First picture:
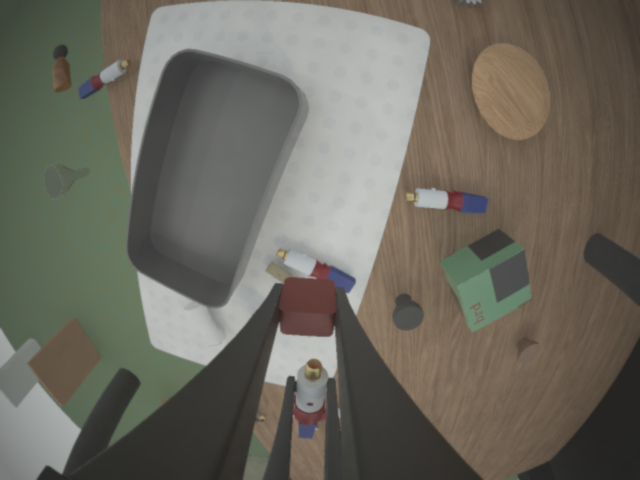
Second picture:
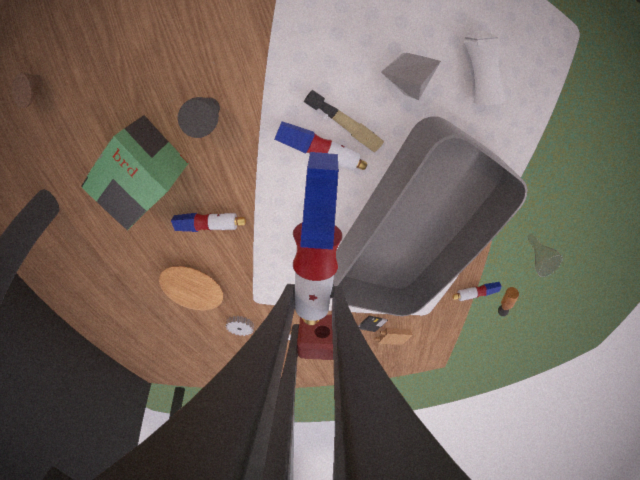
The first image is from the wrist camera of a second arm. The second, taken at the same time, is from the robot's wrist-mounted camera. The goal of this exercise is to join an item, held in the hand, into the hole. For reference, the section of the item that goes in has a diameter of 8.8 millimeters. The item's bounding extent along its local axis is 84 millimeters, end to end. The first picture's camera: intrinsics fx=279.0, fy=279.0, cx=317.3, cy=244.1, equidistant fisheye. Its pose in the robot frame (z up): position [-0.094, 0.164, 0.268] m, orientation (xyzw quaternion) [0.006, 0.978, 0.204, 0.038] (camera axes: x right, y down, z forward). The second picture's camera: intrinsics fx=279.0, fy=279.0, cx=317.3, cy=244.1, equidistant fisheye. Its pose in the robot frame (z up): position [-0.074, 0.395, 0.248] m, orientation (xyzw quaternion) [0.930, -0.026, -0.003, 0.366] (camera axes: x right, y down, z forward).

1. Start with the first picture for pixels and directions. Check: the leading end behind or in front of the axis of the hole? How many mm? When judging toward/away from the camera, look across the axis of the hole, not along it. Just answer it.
in front, 7.1 mm

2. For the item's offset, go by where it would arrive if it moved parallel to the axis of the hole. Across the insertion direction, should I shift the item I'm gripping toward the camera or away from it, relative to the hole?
I should shift it away from the camera.

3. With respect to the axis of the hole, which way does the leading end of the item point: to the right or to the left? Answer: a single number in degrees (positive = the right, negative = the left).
1

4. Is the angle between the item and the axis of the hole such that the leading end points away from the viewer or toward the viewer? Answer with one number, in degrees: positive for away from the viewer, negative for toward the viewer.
-1

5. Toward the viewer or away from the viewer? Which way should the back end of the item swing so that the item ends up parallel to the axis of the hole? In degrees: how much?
toward, 1 degree

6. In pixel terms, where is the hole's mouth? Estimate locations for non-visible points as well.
(302, 322)

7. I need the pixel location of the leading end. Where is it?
(314, 363)

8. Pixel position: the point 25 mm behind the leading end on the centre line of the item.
(311, 389)

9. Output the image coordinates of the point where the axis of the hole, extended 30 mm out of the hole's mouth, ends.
(301, 362)

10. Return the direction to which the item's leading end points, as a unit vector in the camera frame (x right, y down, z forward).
[0.08, -0.88, -0.47]

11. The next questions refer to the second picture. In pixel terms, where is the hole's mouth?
(322, 331)

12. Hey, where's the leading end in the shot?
(310, 319)

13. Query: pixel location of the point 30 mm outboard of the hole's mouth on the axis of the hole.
(325, 299)

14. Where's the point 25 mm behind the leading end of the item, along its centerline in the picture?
(313, 286)

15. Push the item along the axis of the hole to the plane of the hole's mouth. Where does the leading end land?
(310, 341)

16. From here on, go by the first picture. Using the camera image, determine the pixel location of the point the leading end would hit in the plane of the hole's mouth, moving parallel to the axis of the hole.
(316, 334)
